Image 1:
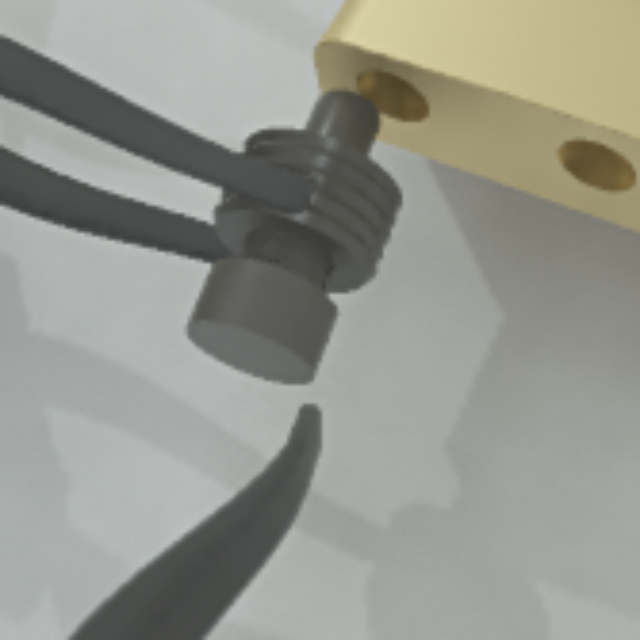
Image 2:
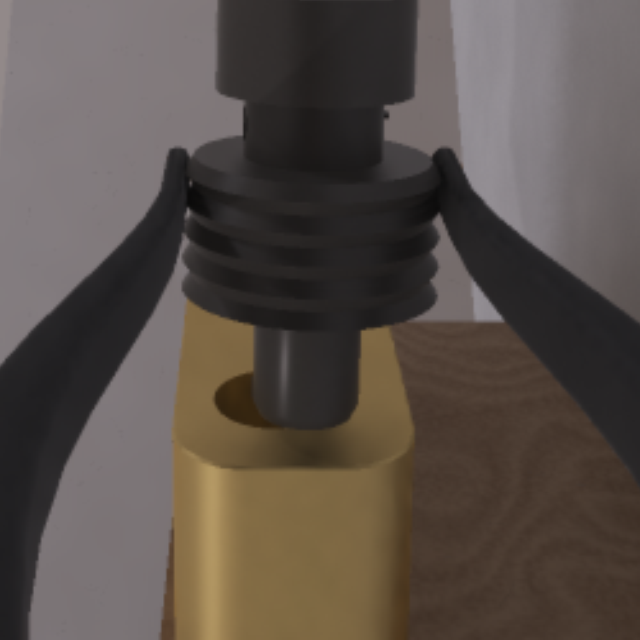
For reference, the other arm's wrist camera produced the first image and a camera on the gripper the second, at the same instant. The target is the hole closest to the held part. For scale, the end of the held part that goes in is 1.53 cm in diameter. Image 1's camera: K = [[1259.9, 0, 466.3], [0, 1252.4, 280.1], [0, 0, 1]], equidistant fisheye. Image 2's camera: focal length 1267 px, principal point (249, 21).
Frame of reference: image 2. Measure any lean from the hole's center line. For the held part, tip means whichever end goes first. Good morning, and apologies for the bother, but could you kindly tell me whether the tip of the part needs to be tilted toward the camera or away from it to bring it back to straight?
Away
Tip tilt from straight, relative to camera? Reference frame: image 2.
6.1° toward the camera.
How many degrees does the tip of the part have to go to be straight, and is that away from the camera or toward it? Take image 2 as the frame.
6.1°, away from the camera
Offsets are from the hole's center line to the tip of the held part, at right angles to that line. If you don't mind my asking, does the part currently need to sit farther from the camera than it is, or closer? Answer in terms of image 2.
farther
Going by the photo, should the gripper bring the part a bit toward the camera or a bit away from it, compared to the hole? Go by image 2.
A bit away from the camera, 8.7 mm.
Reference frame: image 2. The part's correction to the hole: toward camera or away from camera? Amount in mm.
Away from camera, 8.7 mm.
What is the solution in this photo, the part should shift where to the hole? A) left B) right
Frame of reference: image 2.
A
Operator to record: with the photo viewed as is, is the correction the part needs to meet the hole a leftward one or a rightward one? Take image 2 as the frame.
Leftward
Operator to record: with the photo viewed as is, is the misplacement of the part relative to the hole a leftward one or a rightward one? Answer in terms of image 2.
Rightward
